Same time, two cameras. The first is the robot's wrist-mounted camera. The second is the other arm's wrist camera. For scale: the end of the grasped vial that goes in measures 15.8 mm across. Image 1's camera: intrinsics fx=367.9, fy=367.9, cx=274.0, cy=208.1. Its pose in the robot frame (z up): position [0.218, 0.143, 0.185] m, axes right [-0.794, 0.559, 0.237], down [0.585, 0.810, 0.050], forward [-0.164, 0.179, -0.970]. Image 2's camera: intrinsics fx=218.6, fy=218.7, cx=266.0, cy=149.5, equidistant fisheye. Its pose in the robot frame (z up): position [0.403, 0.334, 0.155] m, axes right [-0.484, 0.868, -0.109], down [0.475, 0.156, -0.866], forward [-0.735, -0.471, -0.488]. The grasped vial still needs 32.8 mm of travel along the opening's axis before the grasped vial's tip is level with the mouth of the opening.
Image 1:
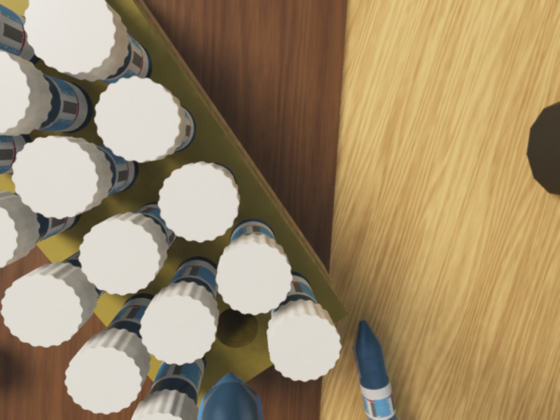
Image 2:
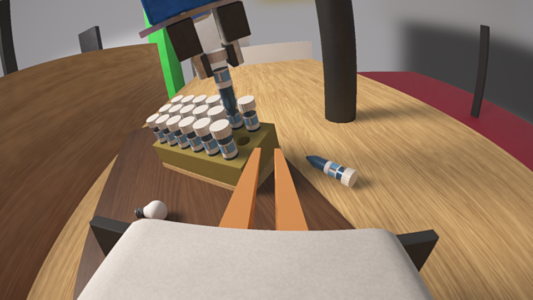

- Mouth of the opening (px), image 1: (236, 327)
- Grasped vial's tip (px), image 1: (230, 378)
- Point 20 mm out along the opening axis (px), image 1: (234, 357)
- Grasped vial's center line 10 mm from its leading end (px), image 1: (230, 400)
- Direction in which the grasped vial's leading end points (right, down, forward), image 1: [-0.12, -0.12, 0.99]
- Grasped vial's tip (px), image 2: (233, 116)
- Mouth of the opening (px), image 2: (243, 141)
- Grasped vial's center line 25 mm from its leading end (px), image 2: (227, 94)
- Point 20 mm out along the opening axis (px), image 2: (238, 126)
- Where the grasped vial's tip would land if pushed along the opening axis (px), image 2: (242, 140)
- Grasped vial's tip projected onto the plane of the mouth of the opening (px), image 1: (234, 324)

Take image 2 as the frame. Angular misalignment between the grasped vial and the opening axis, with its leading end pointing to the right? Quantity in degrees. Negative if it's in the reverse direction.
-2

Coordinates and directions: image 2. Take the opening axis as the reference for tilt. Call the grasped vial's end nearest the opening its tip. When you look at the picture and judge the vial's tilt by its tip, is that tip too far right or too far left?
The tip is too far left.

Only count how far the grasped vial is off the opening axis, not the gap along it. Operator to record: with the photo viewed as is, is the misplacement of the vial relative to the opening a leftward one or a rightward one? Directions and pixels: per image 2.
Leftward

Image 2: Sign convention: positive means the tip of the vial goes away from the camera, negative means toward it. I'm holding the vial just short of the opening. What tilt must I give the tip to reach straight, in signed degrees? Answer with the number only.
3

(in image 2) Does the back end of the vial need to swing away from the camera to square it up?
No

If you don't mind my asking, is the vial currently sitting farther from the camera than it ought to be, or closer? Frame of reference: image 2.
farther

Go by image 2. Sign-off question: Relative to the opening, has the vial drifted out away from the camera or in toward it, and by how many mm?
Out away from the camera, 1.1 mm

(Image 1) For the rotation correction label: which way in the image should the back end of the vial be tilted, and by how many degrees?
Left, 2°

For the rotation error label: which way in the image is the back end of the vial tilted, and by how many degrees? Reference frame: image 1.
Right, 2°

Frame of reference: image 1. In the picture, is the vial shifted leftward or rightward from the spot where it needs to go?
It's shifted leftward.

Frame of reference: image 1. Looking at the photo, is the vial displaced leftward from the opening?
Yes
